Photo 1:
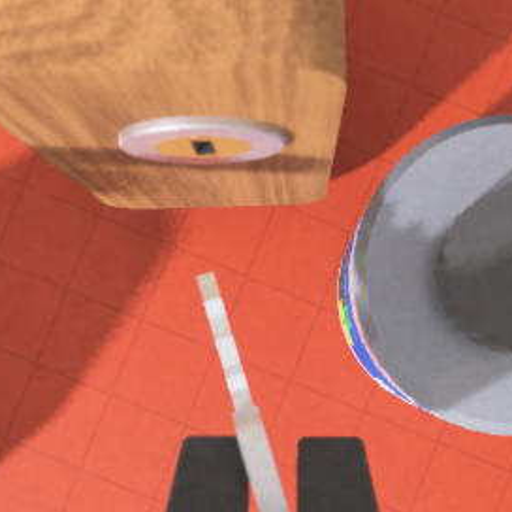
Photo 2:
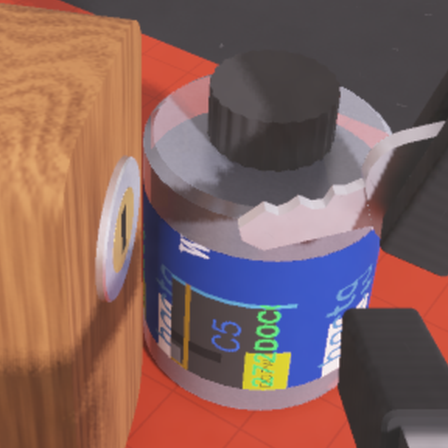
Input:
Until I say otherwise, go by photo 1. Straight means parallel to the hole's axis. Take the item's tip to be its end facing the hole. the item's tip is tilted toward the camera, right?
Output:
no

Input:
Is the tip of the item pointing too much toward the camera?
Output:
No

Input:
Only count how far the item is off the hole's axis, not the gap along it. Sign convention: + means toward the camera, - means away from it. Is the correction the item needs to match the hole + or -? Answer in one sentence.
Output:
The correction is -.

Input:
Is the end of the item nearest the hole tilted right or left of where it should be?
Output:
left
